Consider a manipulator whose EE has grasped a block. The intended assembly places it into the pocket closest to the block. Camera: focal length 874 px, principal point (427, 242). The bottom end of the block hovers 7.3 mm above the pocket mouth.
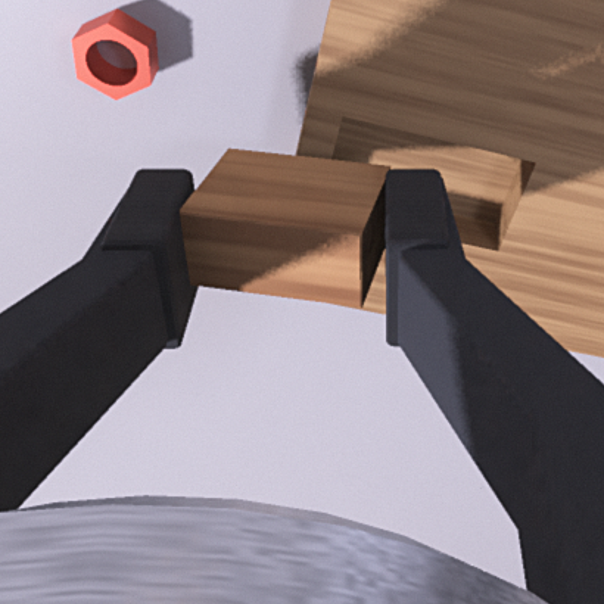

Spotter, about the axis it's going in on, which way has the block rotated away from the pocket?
Counterclockwise

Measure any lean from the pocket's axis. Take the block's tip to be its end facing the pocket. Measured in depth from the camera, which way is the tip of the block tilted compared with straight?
Away from the camera

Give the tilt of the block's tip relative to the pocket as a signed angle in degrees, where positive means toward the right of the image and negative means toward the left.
+11°

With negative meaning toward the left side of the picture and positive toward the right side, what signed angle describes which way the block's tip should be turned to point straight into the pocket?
-11°

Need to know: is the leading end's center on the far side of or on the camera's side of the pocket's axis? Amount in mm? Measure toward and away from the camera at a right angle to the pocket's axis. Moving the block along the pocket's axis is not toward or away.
camera's side, 2.7 mm

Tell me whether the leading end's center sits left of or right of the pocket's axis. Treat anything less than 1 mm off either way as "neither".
left

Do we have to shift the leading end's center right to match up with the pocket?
yes
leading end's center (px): (310, 191)
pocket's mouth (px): (425, 187)
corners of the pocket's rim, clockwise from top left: (342, 116), (536, 162), (498, 251), (317, 212)
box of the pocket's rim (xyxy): [317, 116, 536, 251]
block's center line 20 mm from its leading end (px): (276, 252)
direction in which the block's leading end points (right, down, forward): [0.17, -0.54, 0.82]
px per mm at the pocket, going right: 5.3
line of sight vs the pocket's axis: 34°
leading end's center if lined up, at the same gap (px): (425, 210)
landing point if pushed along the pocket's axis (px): (314, 169)
